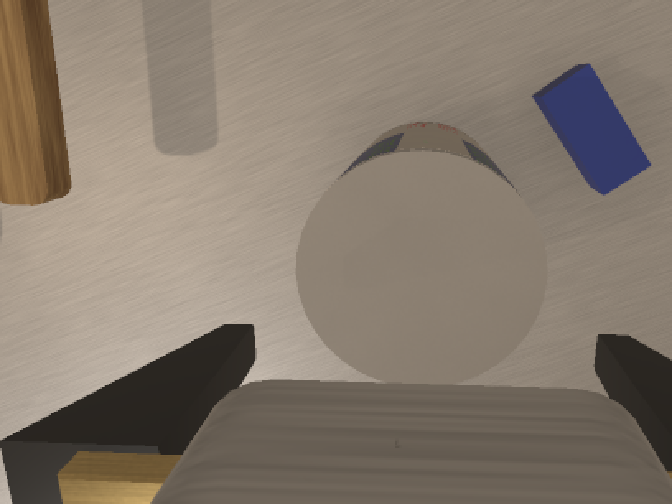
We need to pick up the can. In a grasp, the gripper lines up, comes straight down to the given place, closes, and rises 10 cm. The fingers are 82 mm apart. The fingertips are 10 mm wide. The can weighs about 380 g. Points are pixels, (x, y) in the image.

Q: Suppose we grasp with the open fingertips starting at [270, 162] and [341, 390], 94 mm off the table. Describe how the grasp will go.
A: It slips out as the fingers close.
